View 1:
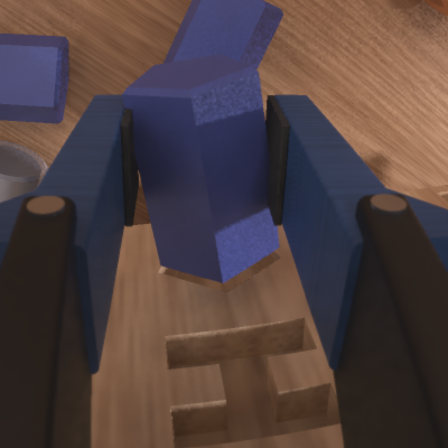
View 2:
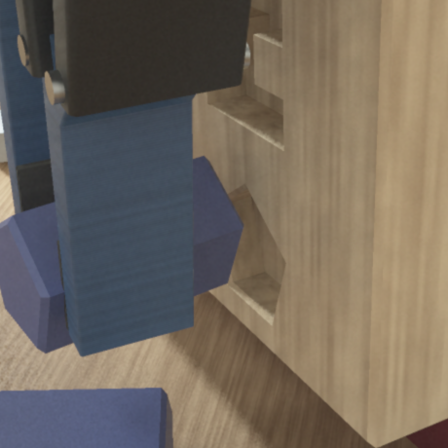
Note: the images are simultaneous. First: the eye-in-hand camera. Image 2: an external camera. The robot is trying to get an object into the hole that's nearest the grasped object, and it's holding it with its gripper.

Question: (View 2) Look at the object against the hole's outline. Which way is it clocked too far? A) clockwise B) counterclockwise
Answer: A
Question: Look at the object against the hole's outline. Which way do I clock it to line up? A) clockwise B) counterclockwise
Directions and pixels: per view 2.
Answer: B
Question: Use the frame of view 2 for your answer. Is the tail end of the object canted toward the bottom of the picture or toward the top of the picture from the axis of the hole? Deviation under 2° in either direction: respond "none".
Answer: down
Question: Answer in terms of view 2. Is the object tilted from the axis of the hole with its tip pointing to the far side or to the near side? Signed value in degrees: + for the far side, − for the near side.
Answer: 4.4
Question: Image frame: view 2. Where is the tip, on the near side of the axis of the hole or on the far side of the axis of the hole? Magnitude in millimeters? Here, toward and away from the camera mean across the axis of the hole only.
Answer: near side, 6.8 mm
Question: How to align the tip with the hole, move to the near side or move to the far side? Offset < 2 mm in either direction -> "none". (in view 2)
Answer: far side
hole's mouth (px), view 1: (217, 254)
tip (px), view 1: (219, 250)
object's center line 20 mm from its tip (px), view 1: (206, 174)
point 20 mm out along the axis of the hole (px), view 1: (213, 185)
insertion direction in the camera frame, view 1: [0.08, 0.93, 0.36]
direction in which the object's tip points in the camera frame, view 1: [0.17, 0.92, 0.36]
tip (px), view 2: (209, 215)
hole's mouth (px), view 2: (247, 252)
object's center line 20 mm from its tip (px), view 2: (124, 245)
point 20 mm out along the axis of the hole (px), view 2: (163, 278)
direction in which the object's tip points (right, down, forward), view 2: [0.85, -0.28, 0.45]
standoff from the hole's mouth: 9.0 mm
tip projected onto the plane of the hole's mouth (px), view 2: (247, 204)
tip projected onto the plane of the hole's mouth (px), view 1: (221, 281)
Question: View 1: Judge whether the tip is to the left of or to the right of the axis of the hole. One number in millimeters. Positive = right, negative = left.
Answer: 0.5
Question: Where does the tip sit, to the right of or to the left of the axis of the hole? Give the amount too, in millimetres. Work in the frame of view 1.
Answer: right, 0.5 mm
